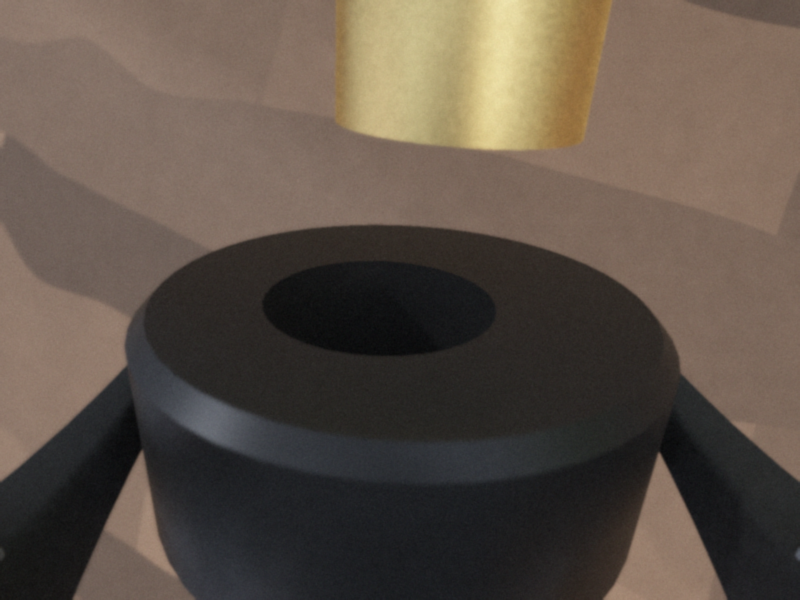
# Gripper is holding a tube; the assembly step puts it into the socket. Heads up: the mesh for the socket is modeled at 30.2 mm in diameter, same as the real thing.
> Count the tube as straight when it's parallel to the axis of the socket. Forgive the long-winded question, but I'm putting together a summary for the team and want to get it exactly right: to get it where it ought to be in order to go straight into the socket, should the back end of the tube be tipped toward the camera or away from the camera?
Away
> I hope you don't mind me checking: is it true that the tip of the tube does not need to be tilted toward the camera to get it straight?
No
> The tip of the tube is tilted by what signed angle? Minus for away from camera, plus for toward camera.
-2°
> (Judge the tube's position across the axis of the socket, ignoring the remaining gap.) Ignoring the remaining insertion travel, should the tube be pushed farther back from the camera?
No.
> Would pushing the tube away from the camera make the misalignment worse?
Yes
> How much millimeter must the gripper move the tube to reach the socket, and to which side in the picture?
8 mm to the left
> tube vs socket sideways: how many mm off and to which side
8 mm, right
